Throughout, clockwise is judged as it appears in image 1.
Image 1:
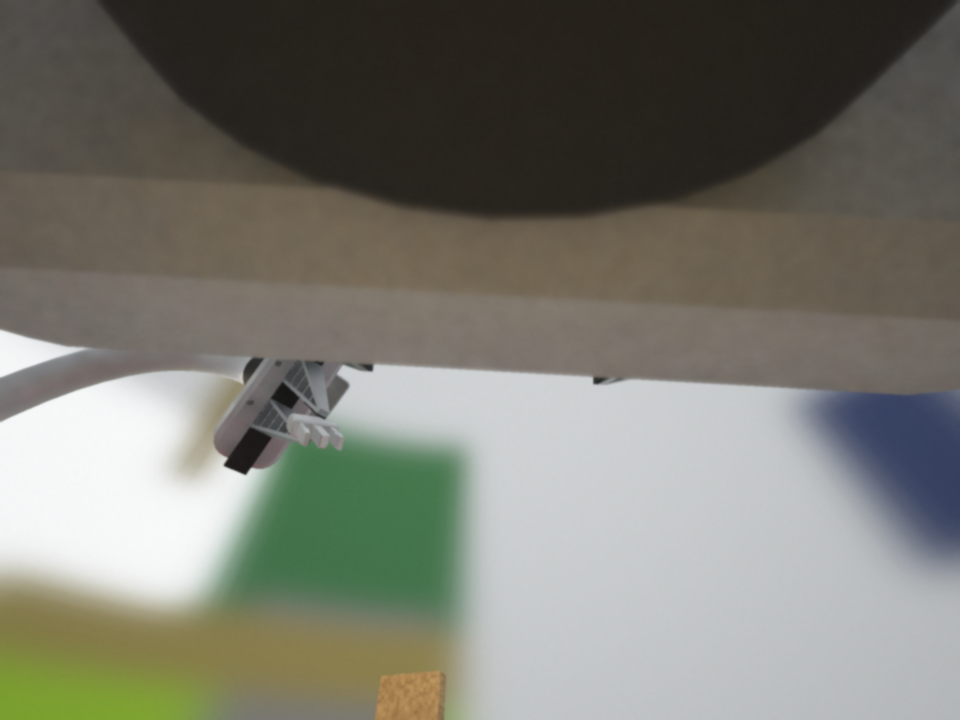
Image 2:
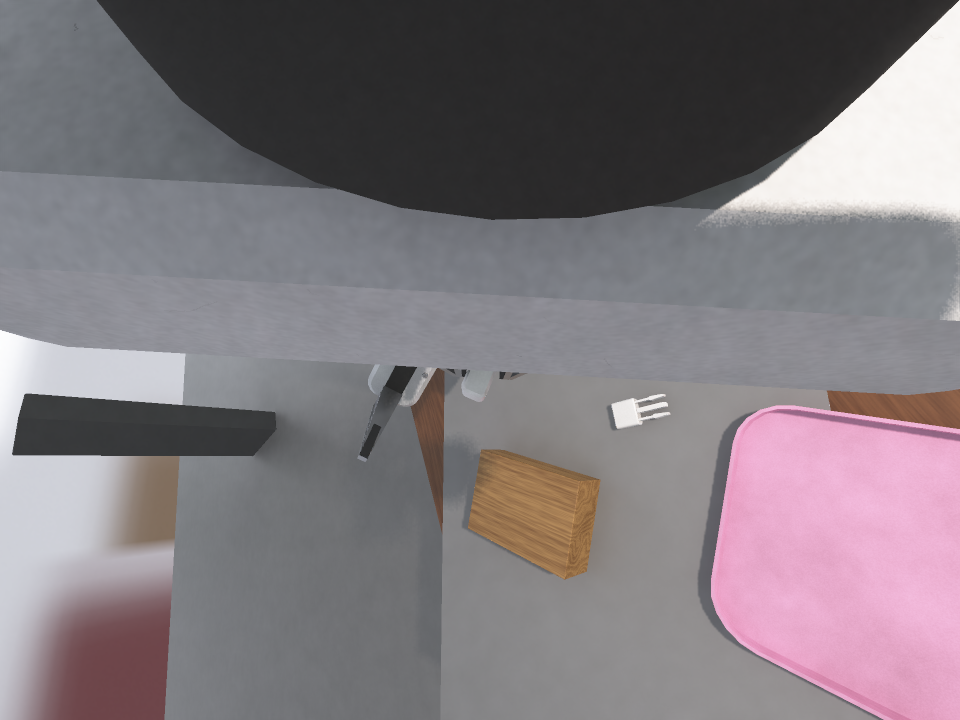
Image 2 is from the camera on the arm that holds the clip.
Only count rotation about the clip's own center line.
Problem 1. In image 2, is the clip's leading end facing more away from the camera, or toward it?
away
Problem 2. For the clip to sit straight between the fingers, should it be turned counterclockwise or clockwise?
clockwise
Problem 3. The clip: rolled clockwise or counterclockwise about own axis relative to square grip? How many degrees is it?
counterclockwise, 19.8°
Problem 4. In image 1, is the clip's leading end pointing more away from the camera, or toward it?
toward
